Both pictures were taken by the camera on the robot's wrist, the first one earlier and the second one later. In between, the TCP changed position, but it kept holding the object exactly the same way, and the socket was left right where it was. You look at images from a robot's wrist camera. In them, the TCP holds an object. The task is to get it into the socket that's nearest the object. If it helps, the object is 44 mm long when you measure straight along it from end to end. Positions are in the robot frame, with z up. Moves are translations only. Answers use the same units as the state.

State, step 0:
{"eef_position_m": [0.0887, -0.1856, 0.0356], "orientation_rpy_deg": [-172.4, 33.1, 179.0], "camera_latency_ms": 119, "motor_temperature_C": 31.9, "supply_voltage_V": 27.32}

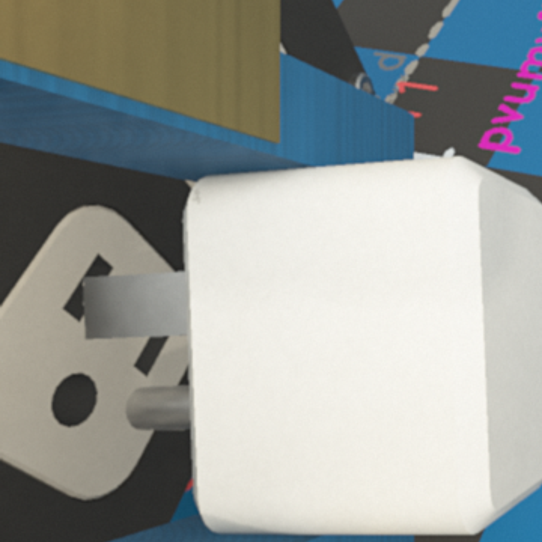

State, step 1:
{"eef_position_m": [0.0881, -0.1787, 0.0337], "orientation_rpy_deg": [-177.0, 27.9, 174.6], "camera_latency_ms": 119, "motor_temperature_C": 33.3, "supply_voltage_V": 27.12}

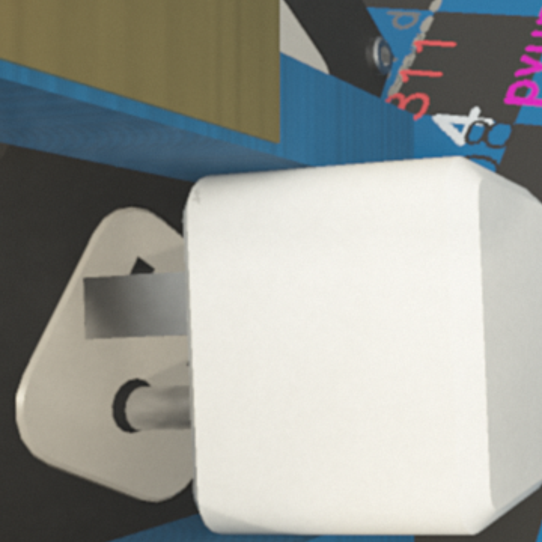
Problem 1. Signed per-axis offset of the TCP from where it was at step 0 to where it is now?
[-0.0006, 0.0069, -0.0019]
